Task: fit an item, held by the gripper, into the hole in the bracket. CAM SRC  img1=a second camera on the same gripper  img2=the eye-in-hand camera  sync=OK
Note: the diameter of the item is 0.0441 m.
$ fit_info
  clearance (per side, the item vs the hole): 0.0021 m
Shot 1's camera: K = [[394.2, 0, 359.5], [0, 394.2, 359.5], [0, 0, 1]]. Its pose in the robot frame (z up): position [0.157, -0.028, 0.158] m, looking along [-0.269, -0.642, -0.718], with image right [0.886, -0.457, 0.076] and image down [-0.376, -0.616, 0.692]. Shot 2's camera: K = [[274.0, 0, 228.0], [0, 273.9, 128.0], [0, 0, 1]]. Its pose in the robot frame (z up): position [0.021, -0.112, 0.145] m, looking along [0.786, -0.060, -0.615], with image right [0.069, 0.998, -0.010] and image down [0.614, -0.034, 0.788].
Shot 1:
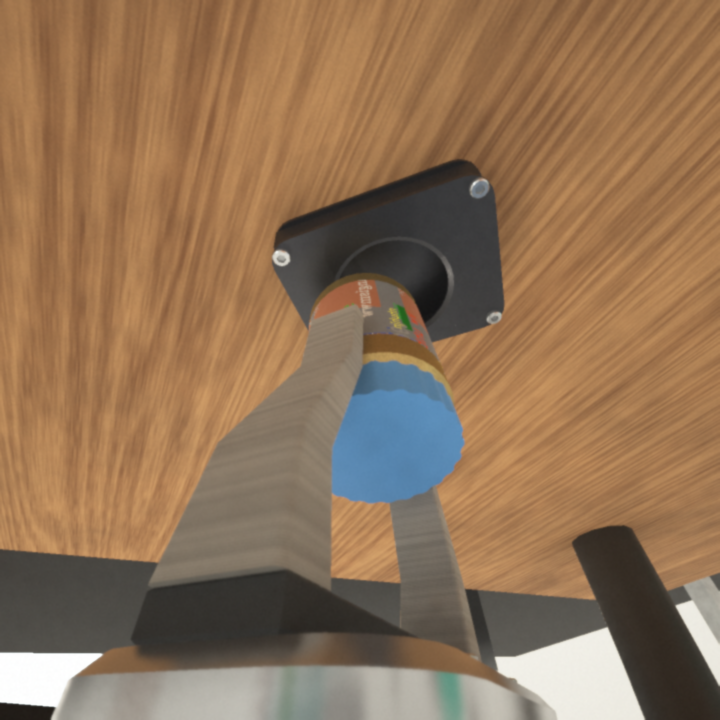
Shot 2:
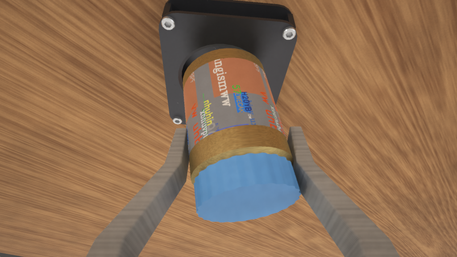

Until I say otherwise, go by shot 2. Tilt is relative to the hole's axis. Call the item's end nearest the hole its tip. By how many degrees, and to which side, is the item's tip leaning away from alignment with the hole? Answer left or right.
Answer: 10 degrees, left

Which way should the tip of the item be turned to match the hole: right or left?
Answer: Right

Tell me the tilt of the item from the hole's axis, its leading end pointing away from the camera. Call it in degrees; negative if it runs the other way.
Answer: -3

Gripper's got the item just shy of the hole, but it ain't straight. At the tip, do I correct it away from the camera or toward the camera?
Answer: Away

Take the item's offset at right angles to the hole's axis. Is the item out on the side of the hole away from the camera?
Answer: No

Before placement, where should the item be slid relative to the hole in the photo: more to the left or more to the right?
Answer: It should be slid more to the left.

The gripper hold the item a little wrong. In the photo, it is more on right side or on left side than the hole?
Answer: Right side
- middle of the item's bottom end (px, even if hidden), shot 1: (364, 322)
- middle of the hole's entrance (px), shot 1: (393, 293)
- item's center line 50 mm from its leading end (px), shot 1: (376, 401)
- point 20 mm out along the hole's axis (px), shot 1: (400, 322)
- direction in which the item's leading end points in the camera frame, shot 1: [-0.07, -0.56, 0.83]
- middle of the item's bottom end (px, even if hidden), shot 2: (223, 78)
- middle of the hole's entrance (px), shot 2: (221, 80)
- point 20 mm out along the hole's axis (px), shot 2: (220, 104)
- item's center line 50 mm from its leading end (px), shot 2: (239, 159)
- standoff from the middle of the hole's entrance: 14.1 mm
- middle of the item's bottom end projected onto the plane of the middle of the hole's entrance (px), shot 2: (224, 62)
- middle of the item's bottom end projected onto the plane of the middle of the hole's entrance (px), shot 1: (361, 302)

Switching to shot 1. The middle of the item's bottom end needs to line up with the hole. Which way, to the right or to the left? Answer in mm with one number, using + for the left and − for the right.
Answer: -14.1

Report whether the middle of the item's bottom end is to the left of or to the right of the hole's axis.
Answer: left
